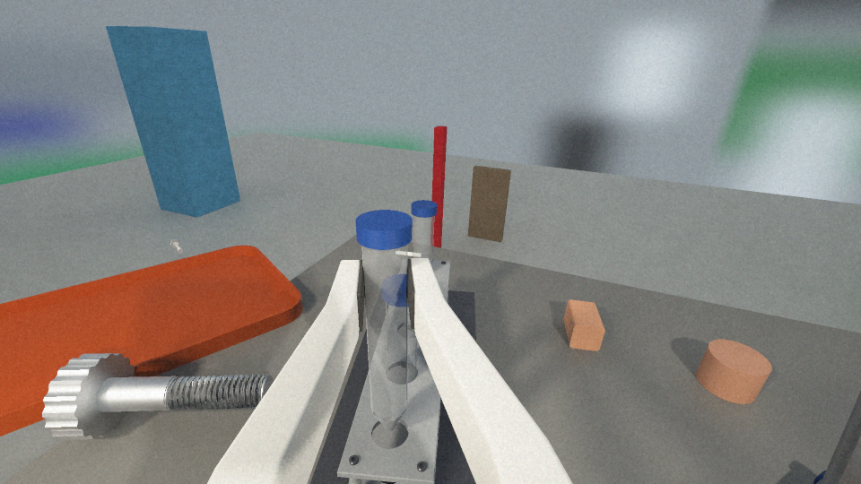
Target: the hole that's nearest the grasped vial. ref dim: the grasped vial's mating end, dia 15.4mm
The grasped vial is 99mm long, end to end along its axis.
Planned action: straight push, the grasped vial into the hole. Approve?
Yes. It's lined up and straight, so push it straight in.
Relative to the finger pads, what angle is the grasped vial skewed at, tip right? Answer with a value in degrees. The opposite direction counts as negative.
0
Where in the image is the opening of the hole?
(390, 432)
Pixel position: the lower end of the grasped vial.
(389, 427)
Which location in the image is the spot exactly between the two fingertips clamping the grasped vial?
(385, 276)
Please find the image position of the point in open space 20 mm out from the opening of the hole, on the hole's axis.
(389, 399)
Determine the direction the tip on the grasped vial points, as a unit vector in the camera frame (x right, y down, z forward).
[-0.03, 0.89, 0.45]
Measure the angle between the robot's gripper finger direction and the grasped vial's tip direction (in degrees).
90°
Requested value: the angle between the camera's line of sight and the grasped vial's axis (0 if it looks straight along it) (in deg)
39°
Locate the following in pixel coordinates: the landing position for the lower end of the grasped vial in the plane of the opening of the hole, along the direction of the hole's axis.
(390, 431)
